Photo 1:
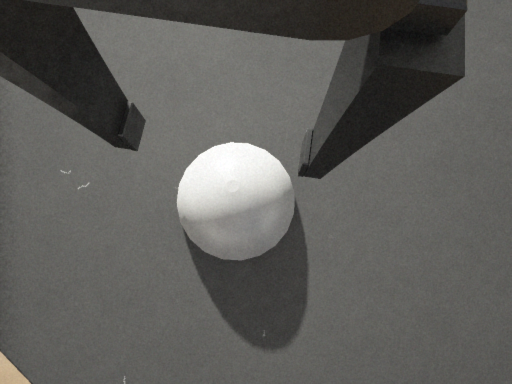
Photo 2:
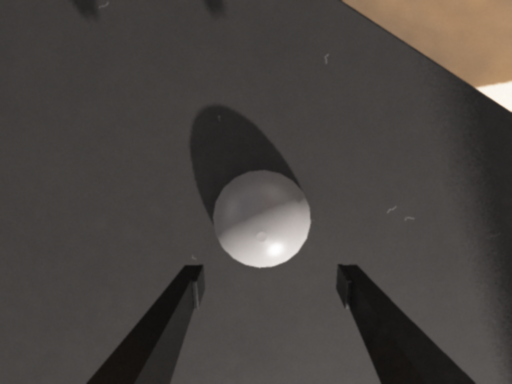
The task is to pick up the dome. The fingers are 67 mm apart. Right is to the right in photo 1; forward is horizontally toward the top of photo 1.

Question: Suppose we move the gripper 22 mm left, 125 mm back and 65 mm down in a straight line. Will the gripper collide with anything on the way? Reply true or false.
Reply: false
